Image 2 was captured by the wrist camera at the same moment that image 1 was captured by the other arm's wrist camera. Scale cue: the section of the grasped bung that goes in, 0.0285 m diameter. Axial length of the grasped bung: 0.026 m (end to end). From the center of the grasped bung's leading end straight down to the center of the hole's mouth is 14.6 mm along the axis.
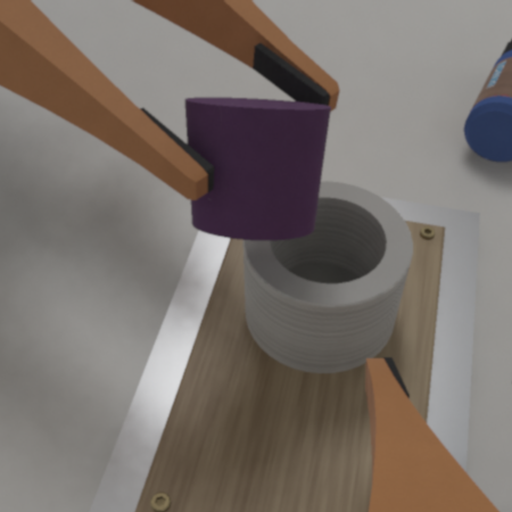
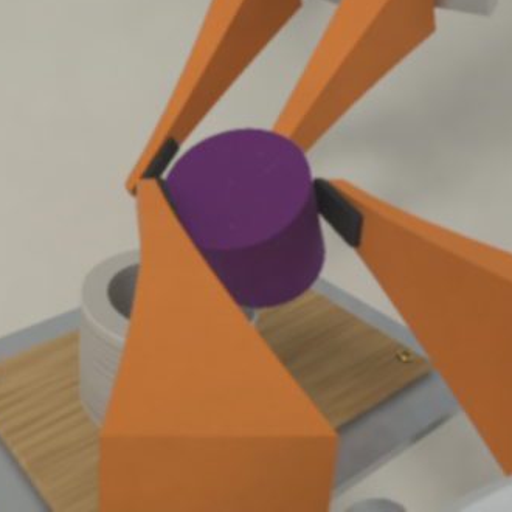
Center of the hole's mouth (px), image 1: [328, 238]
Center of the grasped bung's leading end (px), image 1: [253, 225]
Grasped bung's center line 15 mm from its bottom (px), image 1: [256, 155]
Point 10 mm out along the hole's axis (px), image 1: [331, 209]
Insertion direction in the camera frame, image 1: [-0.03, 0.59, 0.81]
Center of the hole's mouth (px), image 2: [167, 293]
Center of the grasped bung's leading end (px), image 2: [262, 254]
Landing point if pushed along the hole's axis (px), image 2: [255, 308]
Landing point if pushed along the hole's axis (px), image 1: [254, 268]

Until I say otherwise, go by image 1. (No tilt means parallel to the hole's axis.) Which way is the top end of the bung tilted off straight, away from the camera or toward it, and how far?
Away from the camera, 33 degrees

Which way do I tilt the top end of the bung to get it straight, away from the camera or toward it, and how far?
Toward the camera, 33 degrees

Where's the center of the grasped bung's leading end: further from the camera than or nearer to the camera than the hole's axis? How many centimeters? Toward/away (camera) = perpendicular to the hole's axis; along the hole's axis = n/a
Nearer, 1.08 cm

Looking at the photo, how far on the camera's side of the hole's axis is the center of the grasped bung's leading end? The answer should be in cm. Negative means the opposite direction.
1.08

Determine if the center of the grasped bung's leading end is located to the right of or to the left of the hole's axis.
Left

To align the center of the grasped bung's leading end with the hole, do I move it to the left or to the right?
Right
